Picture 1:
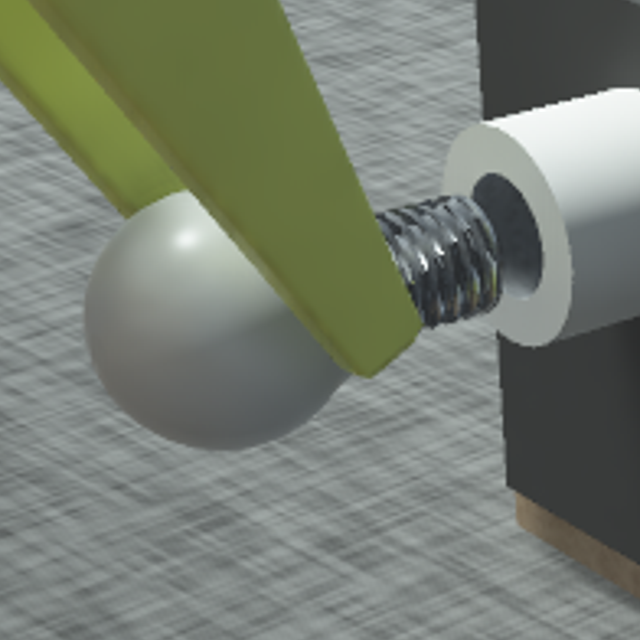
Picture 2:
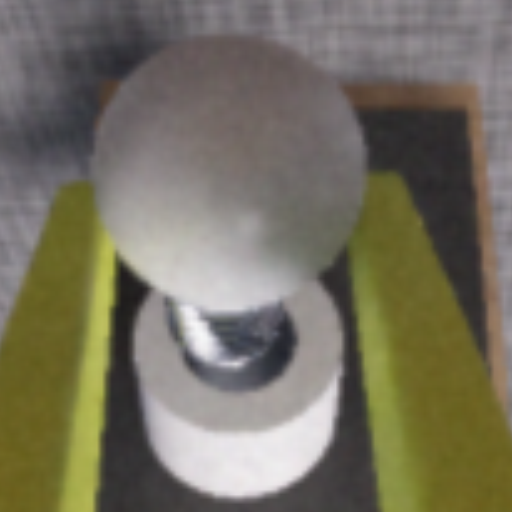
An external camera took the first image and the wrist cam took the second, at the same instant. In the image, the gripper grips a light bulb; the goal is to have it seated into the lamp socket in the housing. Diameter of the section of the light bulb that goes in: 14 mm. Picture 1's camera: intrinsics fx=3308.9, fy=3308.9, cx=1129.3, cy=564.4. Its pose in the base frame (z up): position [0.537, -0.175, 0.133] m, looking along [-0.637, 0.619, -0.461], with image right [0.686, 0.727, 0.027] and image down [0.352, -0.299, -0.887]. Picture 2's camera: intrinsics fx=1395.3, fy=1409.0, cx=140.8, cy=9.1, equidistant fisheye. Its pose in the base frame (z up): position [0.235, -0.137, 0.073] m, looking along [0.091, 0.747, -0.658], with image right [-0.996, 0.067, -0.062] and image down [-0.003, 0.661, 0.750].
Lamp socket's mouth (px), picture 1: (506, 236)
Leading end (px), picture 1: (474, 252)
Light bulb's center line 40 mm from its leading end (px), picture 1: (139, 341)
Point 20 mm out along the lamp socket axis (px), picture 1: (351, 280)
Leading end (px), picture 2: (223, 318)
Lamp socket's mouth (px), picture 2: (238, 339)
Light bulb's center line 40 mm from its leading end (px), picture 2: (231, 115)
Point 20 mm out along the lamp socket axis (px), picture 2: (236, 254)
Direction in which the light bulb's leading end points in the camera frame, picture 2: [0.03, 0.66, 0.75]
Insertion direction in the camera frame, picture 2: [0.07, 0.66, 0.75]
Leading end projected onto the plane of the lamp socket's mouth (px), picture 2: (224, 339)
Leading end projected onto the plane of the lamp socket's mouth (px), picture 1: (514, 241)
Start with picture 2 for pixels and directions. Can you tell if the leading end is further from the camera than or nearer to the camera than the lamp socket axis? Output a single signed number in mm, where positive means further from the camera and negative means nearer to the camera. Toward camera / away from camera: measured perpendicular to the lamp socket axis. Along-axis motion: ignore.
0.1
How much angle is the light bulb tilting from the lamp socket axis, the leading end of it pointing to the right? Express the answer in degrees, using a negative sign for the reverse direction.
-2
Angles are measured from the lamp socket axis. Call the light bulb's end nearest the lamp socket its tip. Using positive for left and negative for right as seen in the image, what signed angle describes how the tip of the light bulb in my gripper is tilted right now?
2°
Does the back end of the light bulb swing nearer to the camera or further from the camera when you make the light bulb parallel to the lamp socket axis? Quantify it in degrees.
0°
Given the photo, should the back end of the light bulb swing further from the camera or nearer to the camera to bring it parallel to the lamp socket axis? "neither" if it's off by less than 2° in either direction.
neither
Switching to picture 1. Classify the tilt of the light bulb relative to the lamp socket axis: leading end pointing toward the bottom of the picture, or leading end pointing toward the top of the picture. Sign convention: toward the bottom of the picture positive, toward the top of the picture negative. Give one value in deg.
1
